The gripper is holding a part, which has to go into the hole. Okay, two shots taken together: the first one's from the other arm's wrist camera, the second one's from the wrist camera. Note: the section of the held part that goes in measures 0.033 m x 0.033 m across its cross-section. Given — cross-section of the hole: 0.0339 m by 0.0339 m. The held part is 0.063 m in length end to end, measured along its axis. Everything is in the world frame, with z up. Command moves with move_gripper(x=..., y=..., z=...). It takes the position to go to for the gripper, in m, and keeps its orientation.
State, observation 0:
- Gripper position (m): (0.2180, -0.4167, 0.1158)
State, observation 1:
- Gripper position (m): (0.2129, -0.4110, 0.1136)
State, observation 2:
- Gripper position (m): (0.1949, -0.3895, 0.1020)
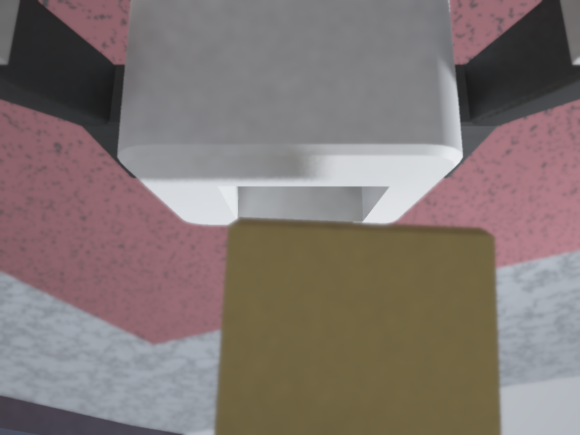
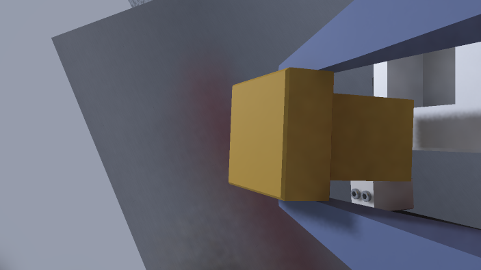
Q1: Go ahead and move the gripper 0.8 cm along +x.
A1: move_gripper(x=0.2029, y=-0.3895, z=0.1020)
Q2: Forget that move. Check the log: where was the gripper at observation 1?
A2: (0.2129, -0.4110, 0.1136)
